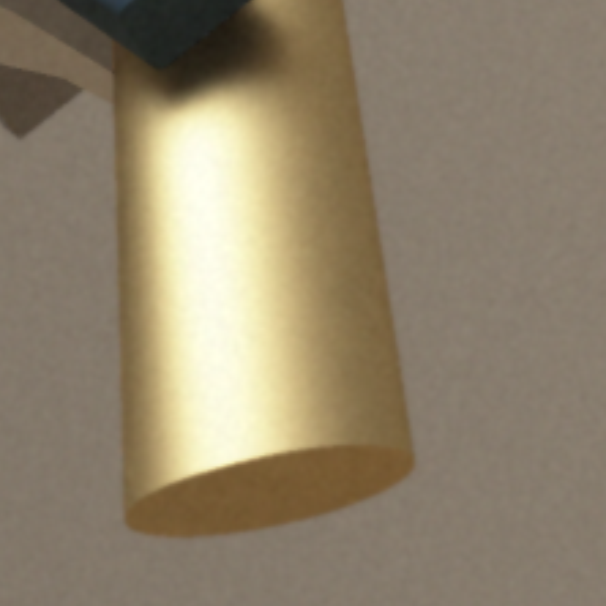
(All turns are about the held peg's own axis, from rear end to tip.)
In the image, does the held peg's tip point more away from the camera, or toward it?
toward
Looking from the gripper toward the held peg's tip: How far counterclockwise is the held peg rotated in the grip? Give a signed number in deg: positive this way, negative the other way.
+16.4
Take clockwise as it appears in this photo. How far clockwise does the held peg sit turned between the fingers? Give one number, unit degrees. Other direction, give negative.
+16.4
